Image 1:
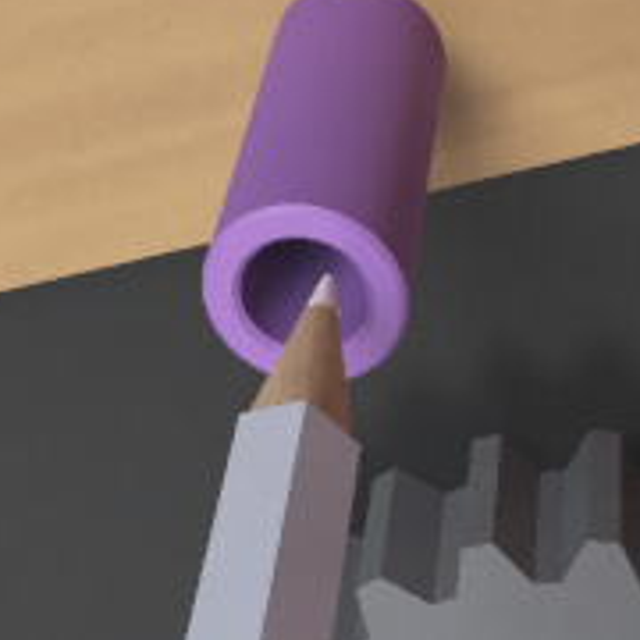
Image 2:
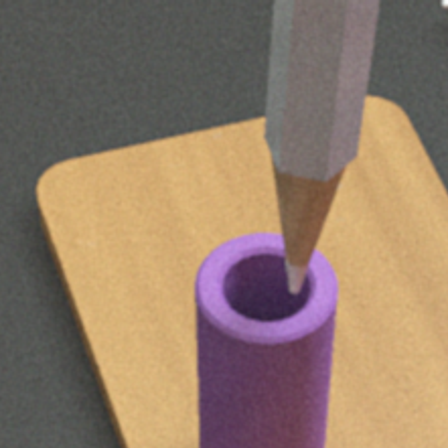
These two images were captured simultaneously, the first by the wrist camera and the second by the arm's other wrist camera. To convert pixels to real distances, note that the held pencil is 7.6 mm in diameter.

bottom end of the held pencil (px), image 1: (328,280)
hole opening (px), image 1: (303,299)
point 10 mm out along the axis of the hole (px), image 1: (279,400)
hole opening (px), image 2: (266,284)
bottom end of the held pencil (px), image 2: (294,290)
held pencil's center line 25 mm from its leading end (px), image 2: (318,77)
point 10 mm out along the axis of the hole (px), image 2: (268,205)
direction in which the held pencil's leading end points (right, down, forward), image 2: [-0.09, 0.50, 0.86]
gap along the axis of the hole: 1 mm
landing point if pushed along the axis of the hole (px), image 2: (294,300)
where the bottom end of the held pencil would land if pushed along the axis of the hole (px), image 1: (331,266)
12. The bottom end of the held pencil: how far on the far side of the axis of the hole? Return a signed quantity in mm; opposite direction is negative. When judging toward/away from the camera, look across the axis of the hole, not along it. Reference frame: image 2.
-2
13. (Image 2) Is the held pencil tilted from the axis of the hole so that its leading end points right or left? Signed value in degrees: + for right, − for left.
-2
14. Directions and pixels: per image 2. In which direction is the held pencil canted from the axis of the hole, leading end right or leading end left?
left
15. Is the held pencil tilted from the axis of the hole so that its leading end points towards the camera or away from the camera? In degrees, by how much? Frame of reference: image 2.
away, 1 degree
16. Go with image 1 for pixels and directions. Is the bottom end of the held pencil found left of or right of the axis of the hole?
right
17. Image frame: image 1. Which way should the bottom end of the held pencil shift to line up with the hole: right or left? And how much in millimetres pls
left, 1 mm
